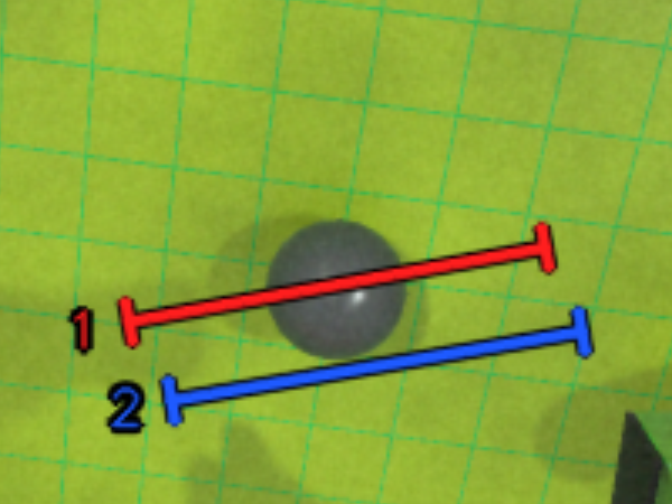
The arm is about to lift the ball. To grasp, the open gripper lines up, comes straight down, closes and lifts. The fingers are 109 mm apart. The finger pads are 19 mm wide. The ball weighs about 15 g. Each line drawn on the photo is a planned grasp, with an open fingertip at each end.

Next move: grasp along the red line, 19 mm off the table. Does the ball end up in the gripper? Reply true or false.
true
